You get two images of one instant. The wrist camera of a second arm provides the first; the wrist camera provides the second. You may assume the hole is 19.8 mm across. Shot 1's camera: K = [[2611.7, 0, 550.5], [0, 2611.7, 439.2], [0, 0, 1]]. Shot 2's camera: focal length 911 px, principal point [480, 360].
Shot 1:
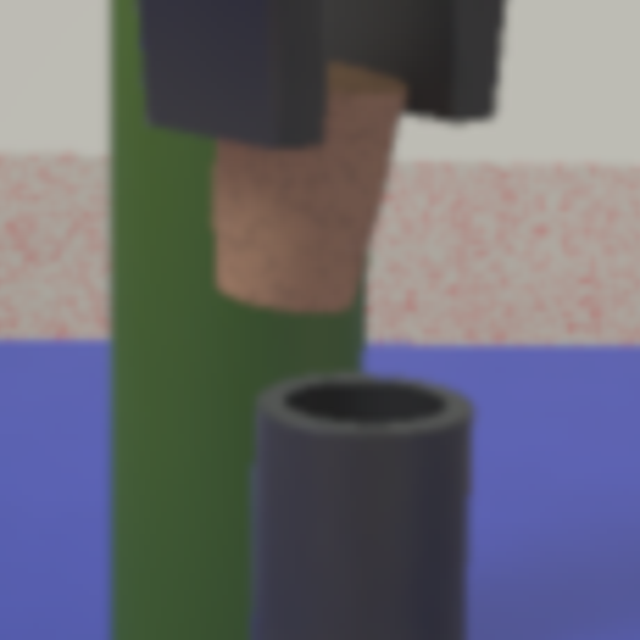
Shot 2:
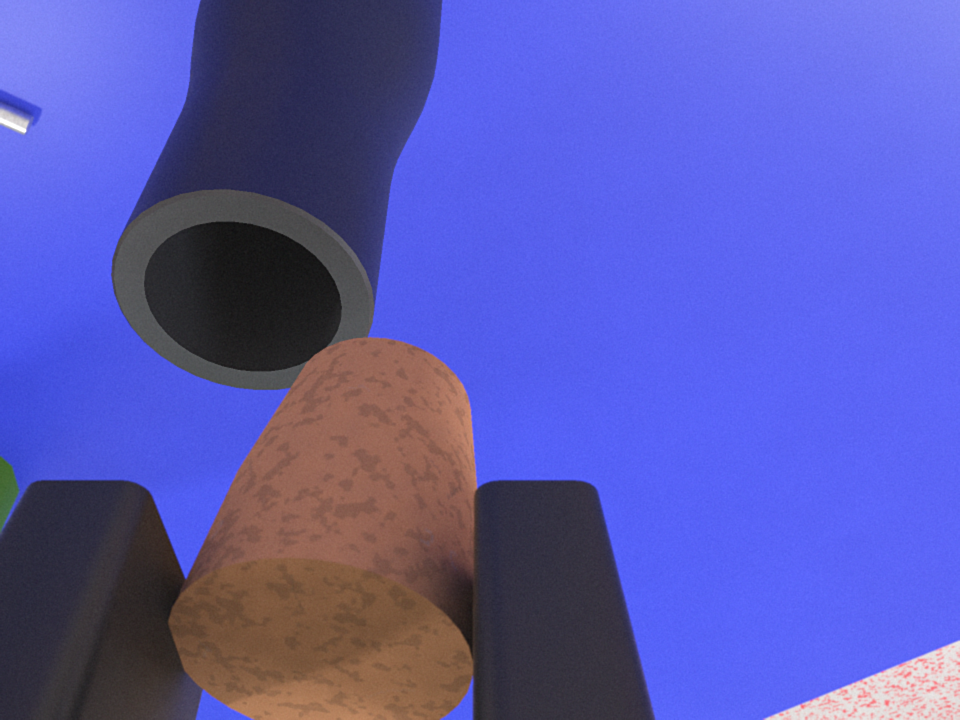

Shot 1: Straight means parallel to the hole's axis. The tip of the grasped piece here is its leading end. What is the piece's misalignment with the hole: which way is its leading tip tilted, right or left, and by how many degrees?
Left, 7 degrees
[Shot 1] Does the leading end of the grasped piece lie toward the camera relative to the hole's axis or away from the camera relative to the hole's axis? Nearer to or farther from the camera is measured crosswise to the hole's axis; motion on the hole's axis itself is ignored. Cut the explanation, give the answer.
Toward
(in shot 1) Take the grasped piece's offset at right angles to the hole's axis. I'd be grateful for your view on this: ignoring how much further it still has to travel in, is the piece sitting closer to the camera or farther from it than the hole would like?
closer
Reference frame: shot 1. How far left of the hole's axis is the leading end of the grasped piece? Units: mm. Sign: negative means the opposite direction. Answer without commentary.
9.7
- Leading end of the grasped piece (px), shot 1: [284, 292]
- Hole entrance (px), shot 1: [365, 401]
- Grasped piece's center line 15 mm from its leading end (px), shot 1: [303, 163]
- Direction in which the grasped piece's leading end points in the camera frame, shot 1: [-0.17, 0.95, 0.28]
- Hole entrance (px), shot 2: [244, 302]
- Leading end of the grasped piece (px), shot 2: [382, 408]
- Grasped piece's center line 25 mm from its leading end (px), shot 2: [321, 655]
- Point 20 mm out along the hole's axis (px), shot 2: [200, 451]
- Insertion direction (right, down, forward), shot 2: [0.00, -0.69, 0.73]
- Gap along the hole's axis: 16.1 mm
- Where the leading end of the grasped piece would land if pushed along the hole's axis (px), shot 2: [395, 292]
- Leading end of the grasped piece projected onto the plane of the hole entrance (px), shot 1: [282, 428]
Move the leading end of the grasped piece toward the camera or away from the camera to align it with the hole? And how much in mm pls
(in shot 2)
Away, 5.3 mm
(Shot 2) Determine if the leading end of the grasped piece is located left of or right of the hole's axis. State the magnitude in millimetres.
Right, 14.5 mm
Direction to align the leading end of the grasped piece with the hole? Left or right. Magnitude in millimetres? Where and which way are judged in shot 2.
Left, 14.5 mm
